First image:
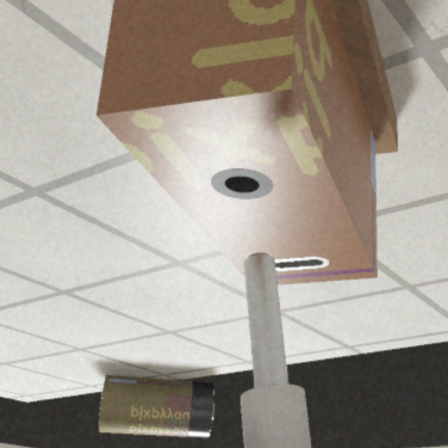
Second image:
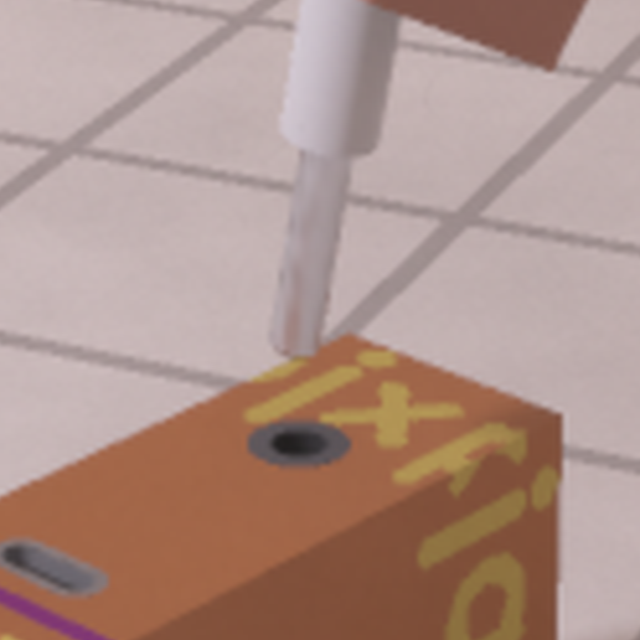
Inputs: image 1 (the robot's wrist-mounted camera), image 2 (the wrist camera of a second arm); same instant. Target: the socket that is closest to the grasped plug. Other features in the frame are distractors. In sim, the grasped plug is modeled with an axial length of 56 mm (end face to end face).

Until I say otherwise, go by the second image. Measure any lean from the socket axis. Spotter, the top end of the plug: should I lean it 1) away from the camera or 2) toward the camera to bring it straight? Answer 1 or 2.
1
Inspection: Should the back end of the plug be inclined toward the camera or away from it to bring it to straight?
The back end should be inclined 4.2° away from the camera.
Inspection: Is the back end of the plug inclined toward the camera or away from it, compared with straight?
The back end is inclined 4.2° toward the camera.
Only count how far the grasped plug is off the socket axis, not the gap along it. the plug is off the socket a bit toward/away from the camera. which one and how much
toward, 3.3 mm
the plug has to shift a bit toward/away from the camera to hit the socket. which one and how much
away, 3.3 mm
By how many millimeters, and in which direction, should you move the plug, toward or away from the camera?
3.3 mm away from the camera
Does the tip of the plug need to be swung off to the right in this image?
Yes.
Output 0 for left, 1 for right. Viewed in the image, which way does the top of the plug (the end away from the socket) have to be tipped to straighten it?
0
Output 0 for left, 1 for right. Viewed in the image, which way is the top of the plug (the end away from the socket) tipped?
1
